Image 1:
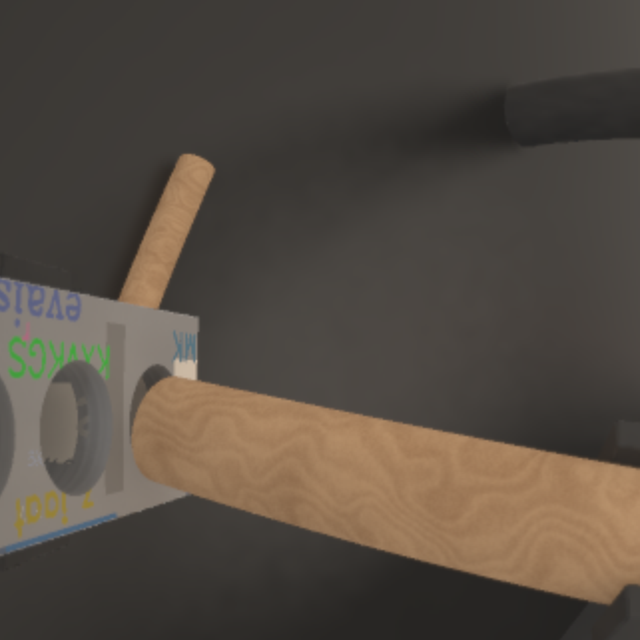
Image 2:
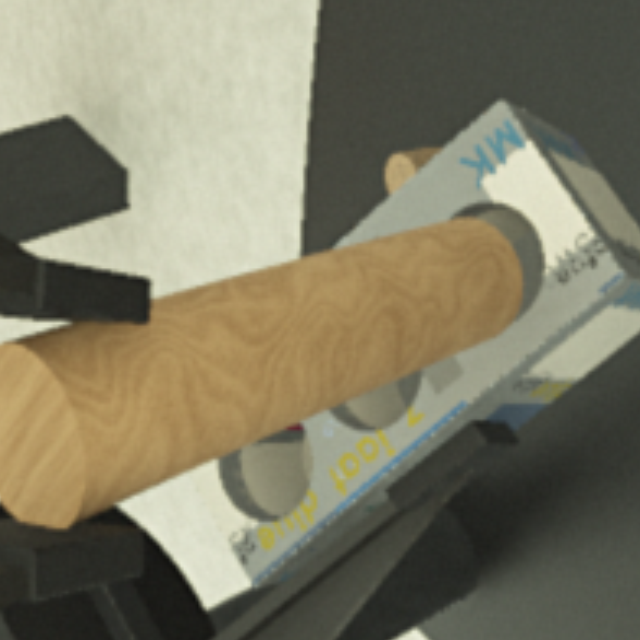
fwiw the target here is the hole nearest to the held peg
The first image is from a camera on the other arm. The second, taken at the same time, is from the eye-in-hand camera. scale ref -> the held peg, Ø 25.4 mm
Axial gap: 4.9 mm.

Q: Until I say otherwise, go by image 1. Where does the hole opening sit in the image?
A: [156, 420]
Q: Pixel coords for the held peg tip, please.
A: [169, 429]
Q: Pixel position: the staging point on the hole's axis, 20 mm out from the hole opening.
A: [232, 424]
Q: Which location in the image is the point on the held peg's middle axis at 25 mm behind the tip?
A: [253, 452]
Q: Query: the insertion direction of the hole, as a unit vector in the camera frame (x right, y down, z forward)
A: [-1.00, -0.02, 0.08]
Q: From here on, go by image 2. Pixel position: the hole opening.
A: [484, 266]
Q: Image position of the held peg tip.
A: [468, 280]
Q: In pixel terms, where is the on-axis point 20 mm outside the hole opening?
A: [440, 255]
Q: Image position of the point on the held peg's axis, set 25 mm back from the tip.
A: [397, 304]
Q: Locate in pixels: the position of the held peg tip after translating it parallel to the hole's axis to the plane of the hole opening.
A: [479, 282]
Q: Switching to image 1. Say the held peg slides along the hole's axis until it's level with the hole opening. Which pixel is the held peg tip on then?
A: [151, 429]
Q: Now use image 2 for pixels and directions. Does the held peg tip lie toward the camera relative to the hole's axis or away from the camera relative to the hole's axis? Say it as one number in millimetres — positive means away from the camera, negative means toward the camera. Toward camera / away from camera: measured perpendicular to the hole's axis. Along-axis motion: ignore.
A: 0
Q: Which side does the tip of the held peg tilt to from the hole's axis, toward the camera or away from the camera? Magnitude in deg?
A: 3 deg toward
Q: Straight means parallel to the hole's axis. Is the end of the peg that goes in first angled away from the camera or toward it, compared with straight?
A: toward
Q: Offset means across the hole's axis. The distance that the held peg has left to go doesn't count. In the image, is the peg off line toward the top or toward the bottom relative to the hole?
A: Toward the bottom
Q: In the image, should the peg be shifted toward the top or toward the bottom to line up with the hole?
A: Toward the top
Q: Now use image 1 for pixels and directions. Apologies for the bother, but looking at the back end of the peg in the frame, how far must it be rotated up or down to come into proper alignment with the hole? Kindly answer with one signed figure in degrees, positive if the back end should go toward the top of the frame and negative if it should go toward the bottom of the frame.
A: +9°
